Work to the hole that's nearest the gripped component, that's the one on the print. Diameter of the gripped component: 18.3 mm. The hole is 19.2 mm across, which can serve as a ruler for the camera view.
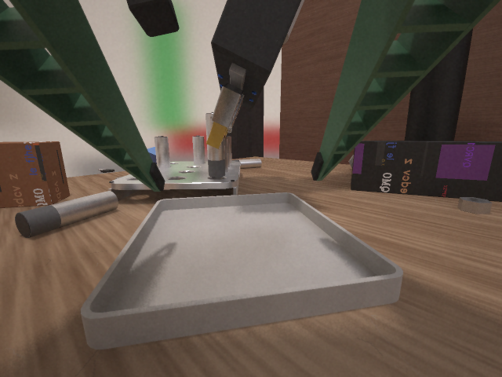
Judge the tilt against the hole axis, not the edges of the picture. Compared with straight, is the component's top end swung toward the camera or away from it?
The top end is swung toward the camera.

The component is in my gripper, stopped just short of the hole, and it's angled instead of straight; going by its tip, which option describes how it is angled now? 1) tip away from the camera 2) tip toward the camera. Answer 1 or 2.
1

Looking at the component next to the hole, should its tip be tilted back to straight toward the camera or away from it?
Its tip should be tilted back toward the camera.
